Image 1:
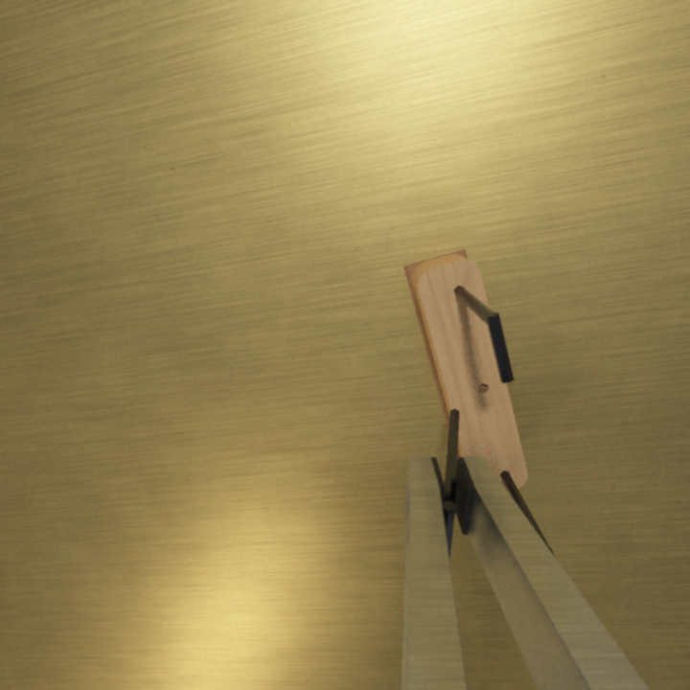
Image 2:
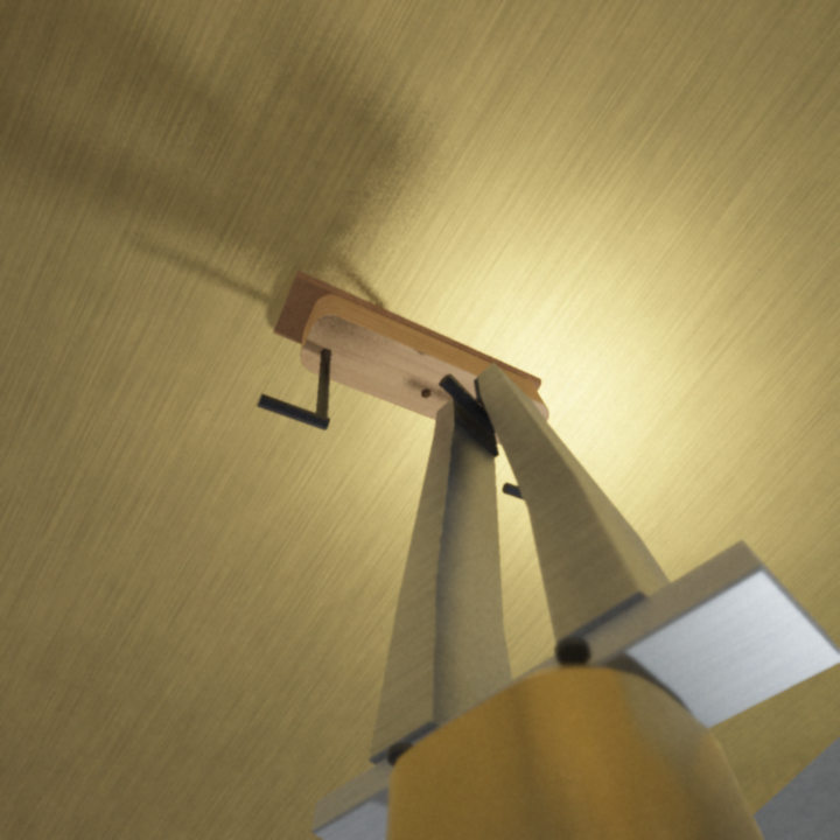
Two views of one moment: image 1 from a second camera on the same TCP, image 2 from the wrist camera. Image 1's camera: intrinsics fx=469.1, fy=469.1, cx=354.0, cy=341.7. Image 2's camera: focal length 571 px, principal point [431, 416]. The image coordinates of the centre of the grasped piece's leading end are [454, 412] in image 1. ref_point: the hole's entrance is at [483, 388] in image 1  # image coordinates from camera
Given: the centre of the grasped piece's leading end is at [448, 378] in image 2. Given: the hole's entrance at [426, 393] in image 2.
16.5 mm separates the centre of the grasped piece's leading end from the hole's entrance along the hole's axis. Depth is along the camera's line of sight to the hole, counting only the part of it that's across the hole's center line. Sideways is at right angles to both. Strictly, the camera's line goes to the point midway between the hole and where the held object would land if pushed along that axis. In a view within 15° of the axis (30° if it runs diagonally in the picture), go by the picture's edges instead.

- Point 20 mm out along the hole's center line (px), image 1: [494, 405]
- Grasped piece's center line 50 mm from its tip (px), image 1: [450, 484]
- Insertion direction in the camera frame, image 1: [0.02, -0.28, 0.96]
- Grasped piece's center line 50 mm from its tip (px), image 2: [480, 411]
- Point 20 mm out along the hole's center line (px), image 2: [431, 415]
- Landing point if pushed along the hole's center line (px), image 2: [443, 362]
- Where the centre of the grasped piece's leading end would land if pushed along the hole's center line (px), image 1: [448, 398]
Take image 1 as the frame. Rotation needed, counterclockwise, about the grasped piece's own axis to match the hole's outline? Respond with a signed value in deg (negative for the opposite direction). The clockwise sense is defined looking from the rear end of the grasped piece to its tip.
18
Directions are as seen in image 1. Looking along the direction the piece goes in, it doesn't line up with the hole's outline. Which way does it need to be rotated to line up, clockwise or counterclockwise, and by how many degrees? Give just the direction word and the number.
counterclockwise 18
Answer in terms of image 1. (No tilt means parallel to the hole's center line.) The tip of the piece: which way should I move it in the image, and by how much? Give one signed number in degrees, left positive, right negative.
14°
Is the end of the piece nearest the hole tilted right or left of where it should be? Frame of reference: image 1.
right
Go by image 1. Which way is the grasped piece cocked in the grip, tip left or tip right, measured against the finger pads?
Right
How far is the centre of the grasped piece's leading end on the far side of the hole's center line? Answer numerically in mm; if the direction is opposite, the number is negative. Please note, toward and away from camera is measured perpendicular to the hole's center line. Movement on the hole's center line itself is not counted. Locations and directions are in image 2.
-13.1
